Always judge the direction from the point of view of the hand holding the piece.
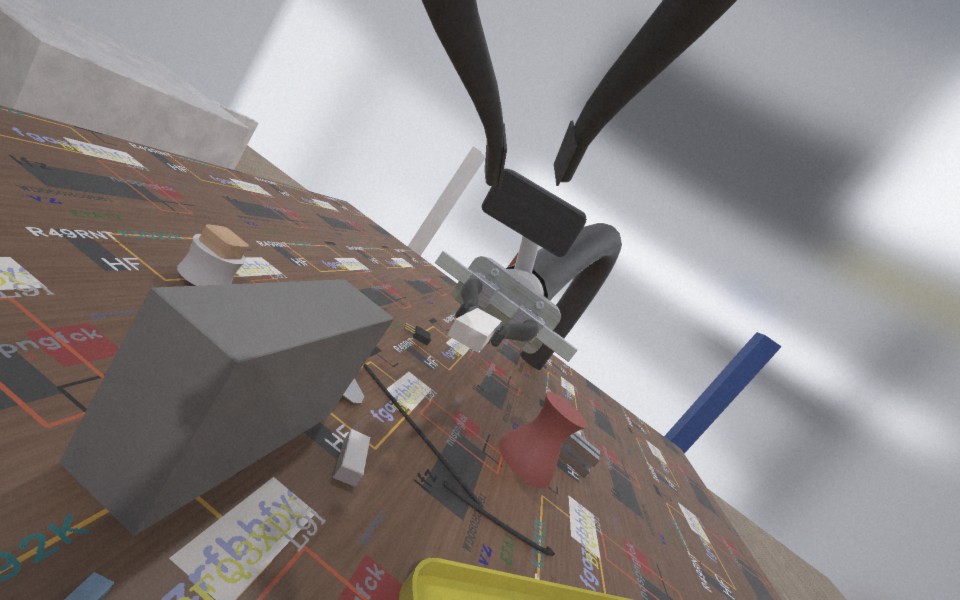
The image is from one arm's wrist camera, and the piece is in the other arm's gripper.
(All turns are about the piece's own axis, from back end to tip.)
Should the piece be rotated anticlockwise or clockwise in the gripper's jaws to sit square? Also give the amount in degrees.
Anticlockwise, 8.2°
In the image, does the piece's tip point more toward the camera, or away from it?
Toward
